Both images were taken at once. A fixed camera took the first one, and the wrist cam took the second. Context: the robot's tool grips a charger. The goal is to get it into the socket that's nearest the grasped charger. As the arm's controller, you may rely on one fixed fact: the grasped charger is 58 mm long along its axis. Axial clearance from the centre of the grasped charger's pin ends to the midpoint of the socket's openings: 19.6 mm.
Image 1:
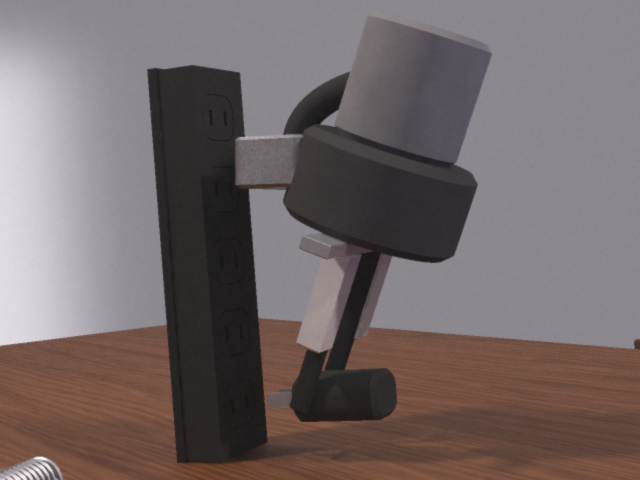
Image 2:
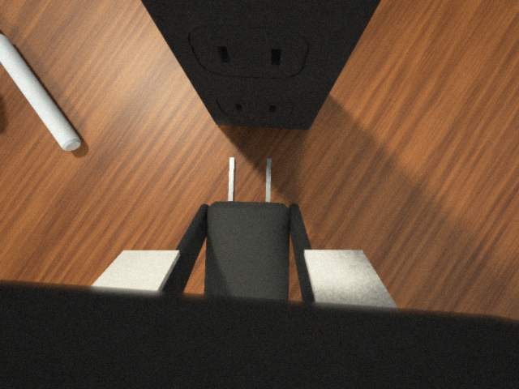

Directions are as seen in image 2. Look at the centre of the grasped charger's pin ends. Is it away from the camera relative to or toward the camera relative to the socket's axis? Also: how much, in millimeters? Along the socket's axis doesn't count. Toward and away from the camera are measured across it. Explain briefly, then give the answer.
Image 2: leading end at [250, 159], socket at [255, 108]
Image 1: leading end at [274, 397], socket at [239, 403]
Let g be the gap along the axis, d the offset away from image 2's camera, and s the offset to the right in image 2
s ≈ -0.4 mm
In image 2 it looks 17.3 mm out along the axis: 0.94 g + 0.35 d = 17.3
In image 1 it looks -3.1 mm across the axis (down is positive): 0.99 d - 0.13 s = -3.1
Solving: g = 19.6 mm, d = -3.2 mm
=> toward, 3.2 mm
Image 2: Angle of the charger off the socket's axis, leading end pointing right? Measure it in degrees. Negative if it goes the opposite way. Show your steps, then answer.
Leading end at [250, 159]
30 mm back along its center line: [248, 244]
If it were straight, that would be at [245, 244]
The difference has a component of 3.1 px right
At about 2.89 px/mm, that's 3.1 / 2.89 = 1.1 mm
Its rear end leans asin(1.1 / 30) = 2° that way, so its leading end points left
=> -2
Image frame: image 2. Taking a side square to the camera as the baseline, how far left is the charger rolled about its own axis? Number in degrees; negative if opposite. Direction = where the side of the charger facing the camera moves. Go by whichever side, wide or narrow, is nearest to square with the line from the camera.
3
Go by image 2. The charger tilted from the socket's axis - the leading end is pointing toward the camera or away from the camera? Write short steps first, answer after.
If it were straight, the charger would be seen about 80° from end-on
It's seen about 78° from end-on
Its rear end leans 80 - 78 = 2° toward the camera, so its leading end points away from the camera
=> away
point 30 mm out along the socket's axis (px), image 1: [294, 404]
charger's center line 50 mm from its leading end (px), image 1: [371, 394]
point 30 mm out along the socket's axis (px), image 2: [250, 188]
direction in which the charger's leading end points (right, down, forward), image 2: [0.03, -1.00, 0.09]
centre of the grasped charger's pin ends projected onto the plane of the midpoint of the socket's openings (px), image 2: [254, 104]
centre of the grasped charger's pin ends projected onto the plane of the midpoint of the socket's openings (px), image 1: [238, 397]
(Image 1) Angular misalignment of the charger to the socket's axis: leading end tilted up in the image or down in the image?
down
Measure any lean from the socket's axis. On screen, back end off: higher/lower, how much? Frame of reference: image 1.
Higher, 2°
